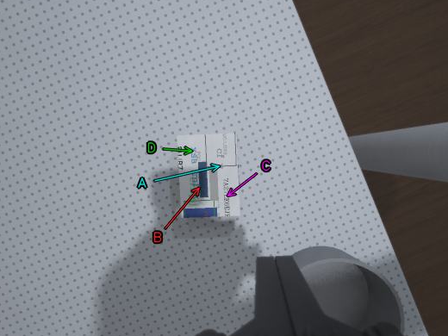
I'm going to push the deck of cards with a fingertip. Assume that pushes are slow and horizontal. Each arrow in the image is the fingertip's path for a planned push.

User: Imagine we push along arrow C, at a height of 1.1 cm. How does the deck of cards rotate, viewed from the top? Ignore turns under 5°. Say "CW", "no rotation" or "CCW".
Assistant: CW
